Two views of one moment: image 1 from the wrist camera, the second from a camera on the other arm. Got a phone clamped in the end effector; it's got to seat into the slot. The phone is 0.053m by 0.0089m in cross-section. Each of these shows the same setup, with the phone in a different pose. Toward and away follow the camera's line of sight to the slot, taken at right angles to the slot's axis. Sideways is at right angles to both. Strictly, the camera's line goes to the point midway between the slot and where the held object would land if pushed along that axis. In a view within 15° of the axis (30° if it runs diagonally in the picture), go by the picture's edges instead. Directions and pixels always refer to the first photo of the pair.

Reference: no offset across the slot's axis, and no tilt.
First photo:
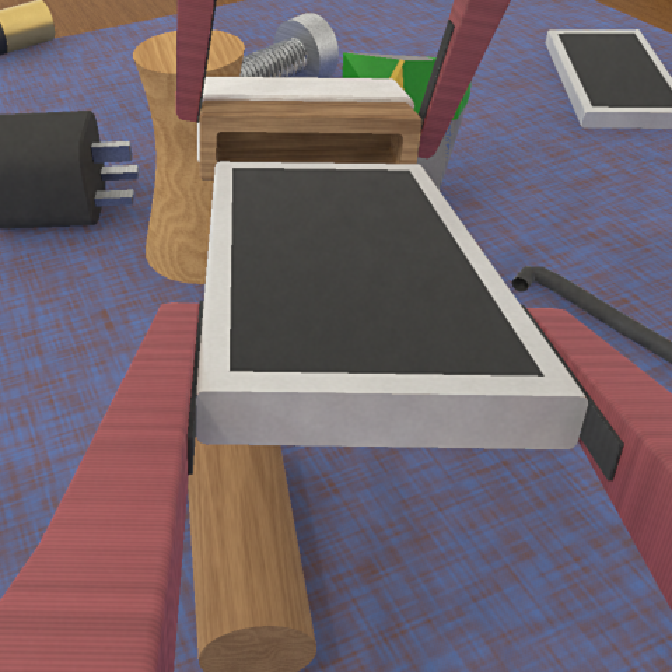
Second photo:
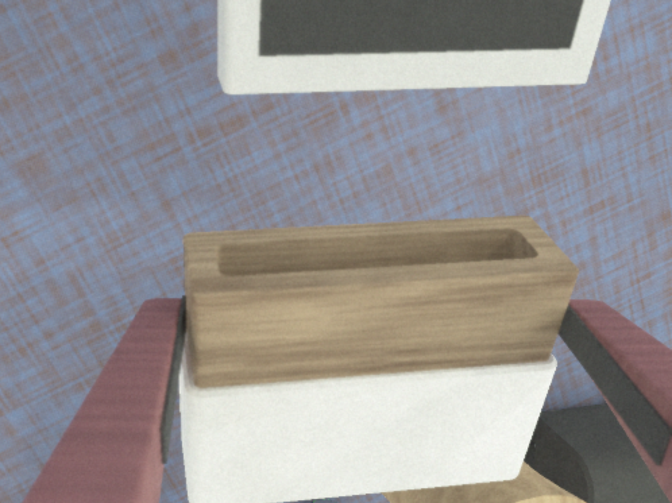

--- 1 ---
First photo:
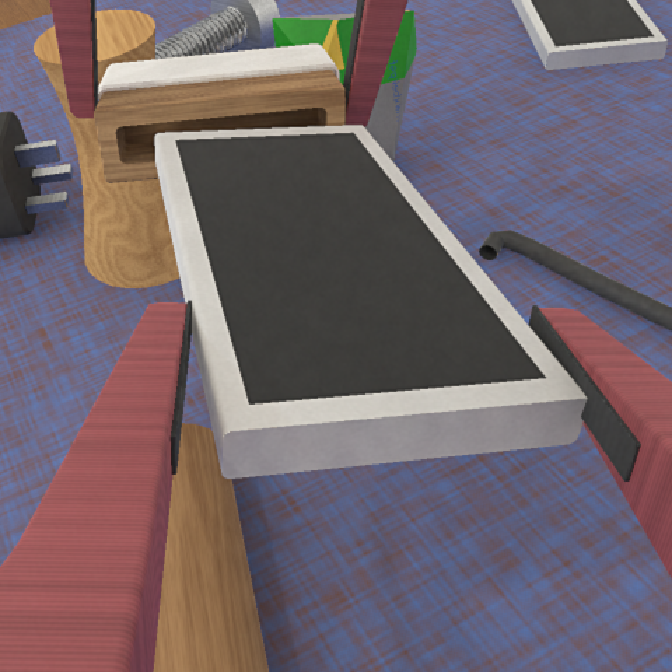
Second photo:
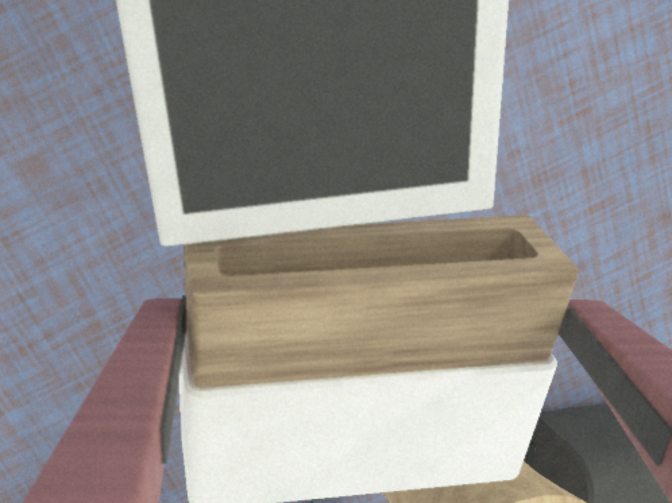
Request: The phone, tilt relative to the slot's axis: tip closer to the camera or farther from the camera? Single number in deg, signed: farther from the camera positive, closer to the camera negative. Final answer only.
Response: -6
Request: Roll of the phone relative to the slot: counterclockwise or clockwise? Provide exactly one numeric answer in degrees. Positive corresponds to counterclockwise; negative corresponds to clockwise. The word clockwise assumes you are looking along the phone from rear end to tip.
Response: -6
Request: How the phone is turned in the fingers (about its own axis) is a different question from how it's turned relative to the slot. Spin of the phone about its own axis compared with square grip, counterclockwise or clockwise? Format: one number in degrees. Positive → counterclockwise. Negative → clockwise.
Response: -1

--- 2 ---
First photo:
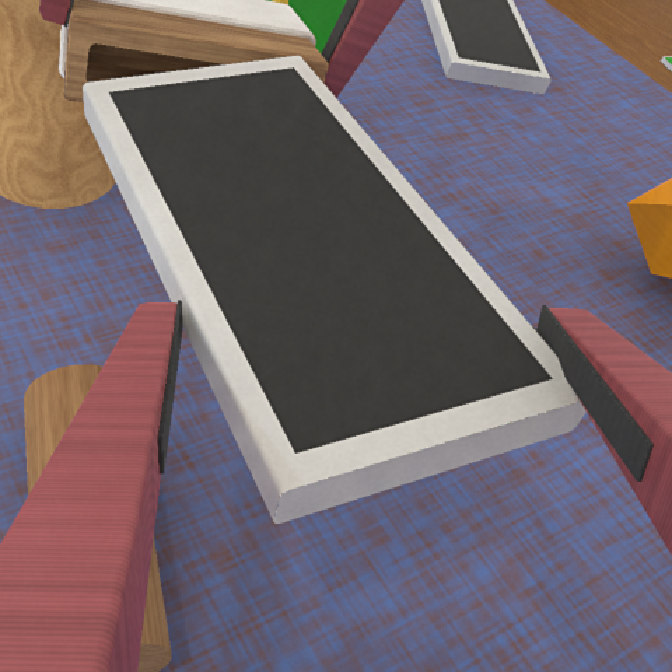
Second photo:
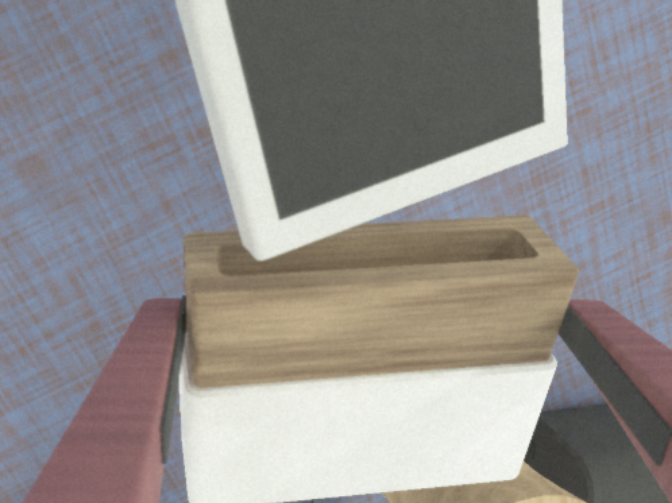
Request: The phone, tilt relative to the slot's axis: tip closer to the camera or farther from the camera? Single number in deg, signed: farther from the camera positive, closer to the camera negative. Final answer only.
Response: -15
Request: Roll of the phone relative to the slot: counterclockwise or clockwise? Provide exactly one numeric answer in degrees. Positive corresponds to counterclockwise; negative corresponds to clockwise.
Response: 11
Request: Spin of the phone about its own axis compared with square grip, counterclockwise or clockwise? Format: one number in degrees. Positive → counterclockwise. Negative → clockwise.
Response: -4

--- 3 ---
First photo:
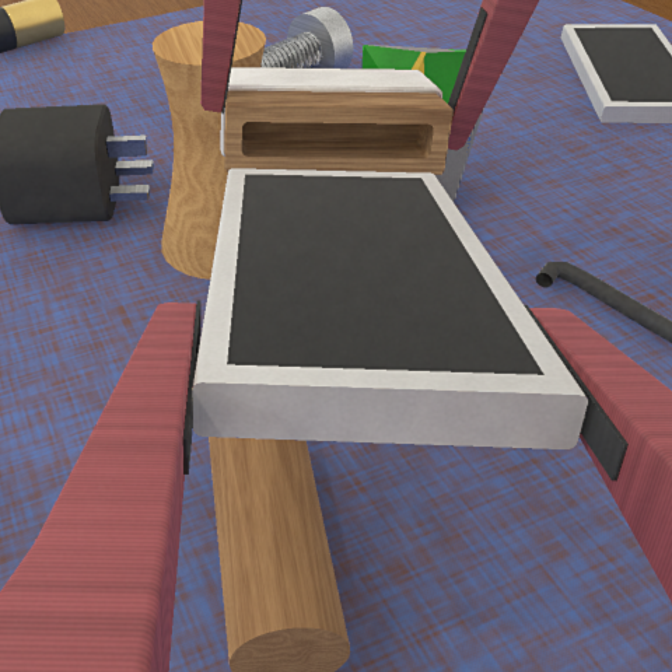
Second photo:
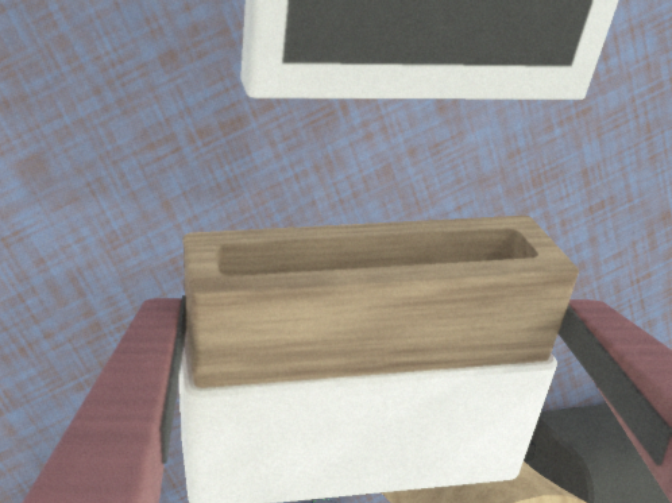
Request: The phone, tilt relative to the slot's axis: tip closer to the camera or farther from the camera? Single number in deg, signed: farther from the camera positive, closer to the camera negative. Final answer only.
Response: 2
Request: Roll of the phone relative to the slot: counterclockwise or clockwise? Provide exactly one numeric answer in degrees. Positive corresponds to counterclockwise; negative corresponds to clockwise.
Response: 0
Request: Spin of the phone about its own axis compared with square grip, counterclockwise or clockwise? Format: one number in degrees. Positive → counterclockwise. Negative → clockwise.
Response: 0
